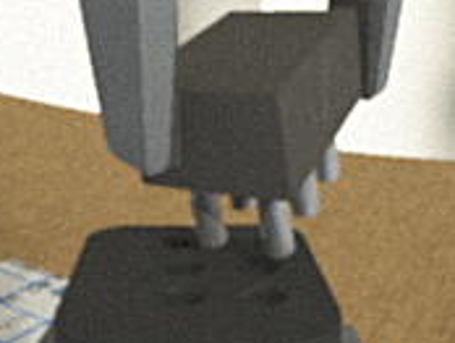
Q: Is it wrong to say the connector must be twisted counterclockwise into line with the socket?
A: No
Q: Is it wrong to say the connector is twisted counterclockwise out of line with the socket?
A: Yes
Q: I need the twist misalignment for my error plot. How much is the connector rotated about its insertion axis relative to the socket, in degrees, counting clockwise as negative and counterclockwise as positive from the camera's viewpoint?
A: -30.1°
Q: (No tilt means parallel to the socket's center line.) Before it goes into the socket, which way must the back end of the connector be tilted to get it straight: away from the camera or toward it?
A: The back end must be tilted 14.5° away from the camera.
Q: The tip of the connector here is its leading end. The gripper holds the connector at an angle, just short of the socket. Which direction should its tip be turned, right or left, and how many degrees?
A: Left, 7.6 degrees
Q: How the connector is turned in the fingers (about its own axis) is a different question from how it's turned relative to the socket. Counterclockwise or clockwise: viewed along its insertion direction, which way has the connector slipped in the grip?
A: It has slipped counterclockwise in the grip.
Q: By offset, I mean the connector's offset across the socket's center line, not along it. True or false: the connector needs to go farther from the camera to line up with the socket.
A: False
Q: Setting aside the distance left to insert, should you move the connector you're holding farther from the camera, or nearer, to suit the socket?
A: Nearer
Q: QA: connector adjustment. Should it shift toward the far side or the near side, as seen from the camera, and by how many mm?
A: Near side, 12 mm
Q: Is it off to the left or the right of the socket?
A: right
